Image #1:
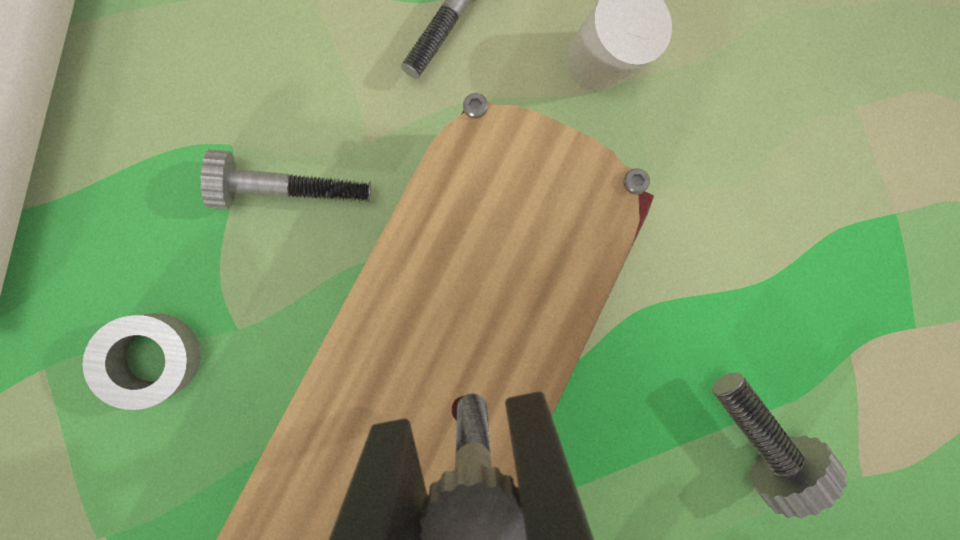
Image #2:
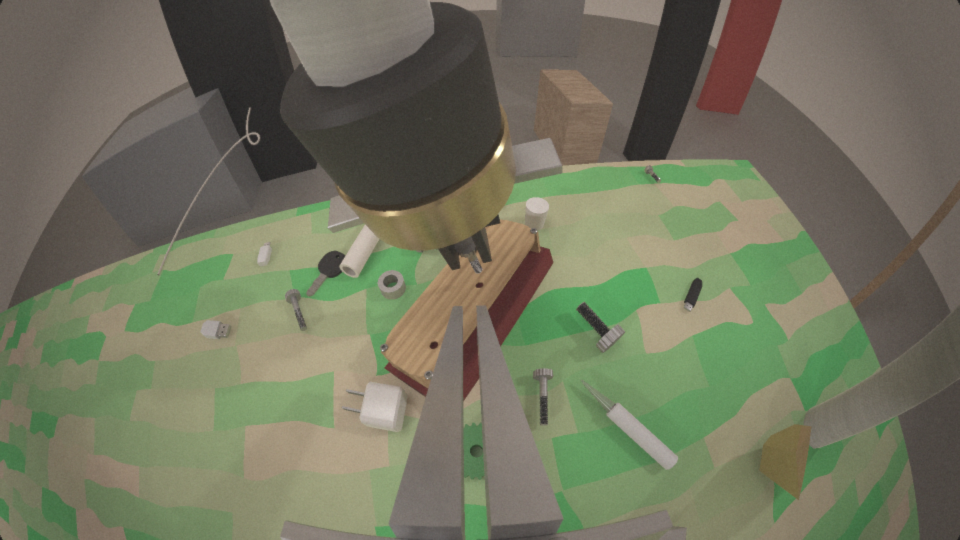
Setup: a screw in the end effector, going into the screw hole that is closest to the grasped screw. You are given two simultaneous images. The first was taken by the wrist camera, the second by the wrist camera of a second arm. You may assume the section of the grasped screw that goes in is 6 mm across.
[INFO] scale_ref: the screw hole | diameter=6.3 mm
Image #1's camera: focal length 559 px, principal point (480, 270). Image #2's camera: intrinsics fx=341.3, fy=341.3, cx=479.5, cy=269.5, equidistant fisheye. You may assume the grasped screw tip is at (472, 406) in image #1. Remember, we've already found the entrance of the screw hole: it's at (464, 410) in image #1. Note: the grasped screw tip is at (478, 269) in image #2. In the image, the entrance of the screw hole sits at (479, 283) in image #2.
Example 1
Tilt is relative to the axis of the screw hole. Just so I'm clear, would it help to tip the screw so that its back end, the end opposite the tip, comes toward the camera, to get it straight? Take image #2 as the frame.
No

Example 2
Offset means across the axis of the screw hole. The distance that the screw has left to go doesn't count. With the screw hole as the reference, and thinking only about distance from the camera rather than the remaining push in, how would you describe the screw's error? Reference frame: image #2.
Further from the camera than the target

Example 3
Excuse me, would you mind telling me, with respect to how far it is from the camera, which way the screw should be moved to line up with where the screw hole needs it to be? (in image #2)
Nearer the camera

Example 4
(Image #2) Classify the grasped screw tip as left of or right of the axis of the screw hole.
Right

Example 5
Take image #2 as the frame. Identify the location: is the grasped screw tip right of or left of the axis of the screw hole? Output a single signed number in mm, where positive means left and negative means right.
-2.6

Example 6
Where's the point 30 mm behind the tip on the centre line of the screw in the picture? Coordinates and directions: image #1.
(473, 493)

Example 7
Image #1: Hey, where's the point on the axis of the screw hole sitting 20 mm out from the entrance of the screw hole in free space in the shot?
(459, 421)

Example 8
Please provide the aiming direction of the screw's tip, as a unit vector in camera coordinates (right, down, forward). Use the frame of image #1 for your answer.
[-0.02, -0.18, 0.98]

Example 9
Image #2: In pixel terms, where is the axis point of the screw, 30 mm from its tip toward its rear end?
(468, 250)

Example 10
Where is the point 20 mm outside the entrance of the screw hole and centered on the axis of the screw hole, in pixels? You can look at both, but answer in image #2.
(472, 265)

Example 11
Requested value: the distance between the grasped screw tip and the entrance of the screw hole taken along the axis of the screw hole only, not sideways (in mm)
12.7 mm

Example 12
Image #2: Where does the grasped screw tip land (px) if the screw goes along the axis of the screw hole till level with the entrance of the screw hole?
(482, 281)

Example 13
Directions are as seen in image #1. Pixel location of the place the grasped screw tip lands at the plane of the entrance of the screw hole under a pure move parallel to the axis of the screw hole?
(474, 401)
